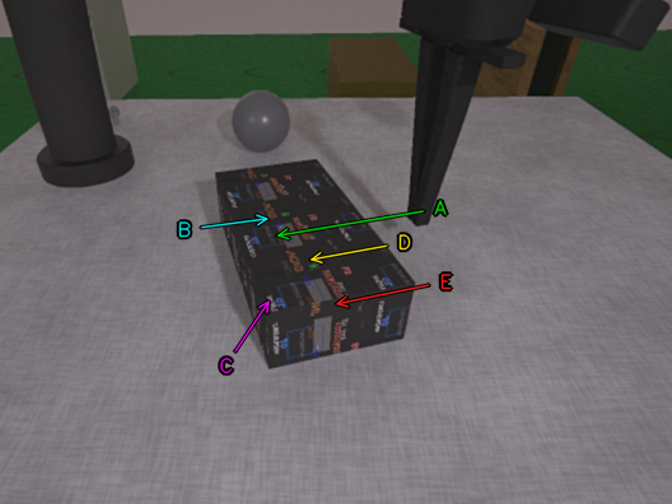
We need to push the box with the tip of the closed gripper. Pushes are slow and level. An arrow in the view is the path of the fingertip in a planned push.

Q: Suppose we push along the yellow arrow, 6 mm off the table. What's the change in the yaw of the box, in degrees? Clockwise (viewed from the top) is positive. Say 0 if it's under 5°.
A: 0
